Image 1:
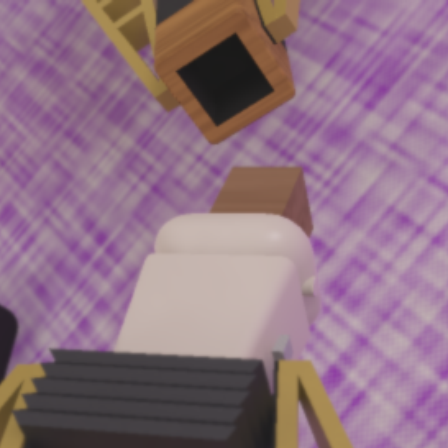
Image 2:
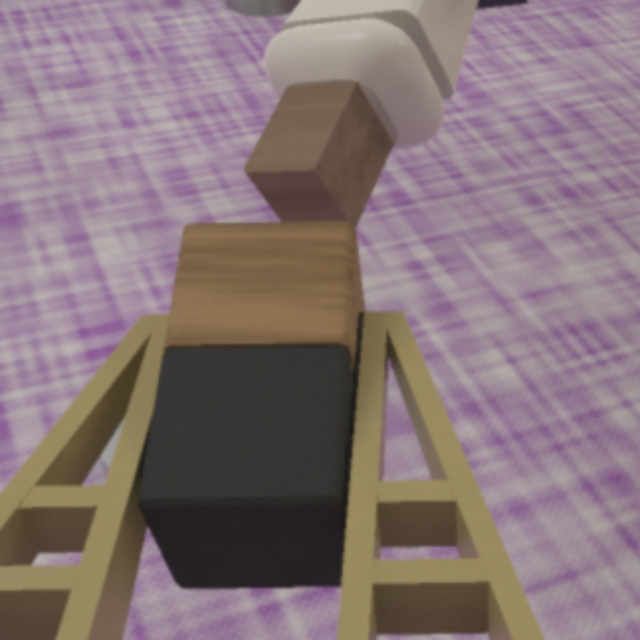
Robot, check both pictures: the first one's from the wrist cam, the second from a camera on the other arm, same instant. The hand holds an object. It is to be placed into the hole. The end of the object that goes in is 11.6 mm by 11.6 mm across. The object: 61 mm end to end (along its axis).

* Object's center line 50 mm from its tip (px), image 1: (174, 421)
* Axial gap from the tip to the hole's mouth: 22.7 mm
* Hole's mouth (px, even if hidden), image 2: (279, 276)
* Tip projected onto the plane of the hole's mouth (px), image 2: (287, 338)

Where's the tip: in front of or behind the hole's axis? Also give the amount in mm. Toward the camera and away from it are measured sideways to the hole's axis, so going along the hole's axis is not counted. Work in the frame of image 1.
Behind, 9.9 mm

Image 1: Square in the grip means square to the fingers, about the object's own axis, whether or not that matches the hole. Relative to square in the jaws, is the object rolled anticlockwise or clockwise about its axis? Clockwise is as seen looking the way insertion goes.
Anticlockwise
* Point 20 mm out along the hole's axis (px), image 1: (230, 135)
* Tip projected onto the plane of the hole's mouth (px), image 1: (265, 130)
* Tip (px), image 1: (274, 195)
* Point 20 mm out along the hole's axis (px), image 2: (292, 149)
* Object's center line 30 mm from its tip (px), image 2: (377, 41)
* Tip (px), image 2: (299, 200)
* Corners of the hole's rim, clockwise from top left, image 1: (175, 71), (235, 32), (275, 91), (216, 127)
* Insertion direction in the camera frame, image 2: [0.02, 0.82, -0.57]

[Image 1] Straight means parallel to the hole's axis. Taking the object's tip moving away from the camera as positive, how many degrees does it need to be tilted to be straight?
4°

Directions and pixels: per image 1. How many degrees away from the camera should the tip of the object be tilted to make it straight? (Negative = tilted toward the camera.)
4°
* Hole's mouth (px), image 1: (226, 81)

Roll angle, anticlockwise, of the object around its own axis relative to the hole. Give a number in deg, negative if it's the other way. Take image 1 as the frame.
-22
